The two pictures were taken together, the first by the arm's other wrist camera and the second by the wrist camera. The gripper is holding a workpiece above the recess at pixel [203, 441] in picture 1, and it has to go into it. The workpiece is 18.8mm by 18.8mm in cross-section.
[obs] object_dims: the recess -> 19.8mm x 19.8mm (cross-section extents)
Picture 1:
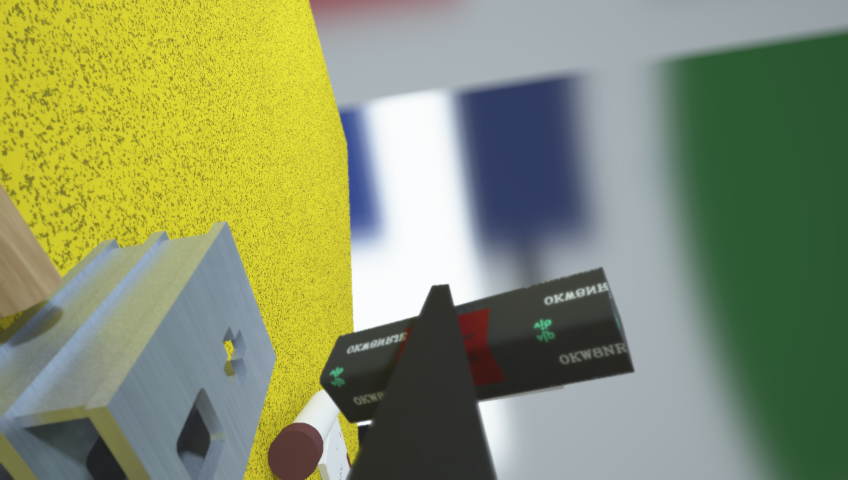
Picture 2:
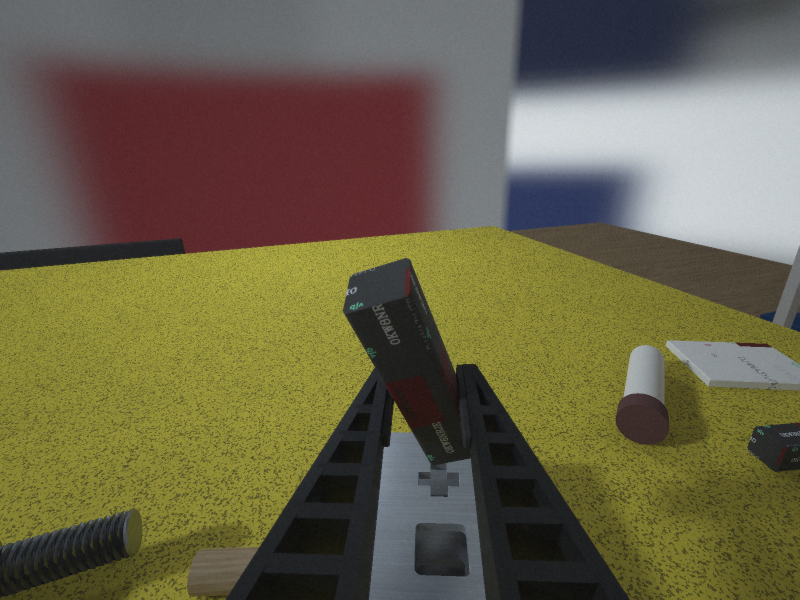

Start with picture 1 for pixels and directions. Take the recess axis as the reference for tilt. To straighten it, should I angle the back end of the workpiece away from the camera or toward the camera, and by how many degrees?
Away from the camera, 23 degrees

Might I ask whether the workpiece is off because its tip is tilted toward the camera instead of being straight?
No

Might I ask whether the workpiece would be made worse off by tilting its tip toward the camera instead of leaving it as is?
No

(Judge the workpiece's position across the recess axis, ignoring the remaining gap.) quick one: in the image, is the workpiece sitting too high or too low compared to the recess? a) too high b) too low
a

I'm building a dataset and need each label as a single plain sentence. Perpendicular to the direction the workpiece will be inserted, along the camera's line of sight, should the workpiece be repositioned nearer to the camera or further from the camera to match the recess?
It should be repositioned nearer to the camera.

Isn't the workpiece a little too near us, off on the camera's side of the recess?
No
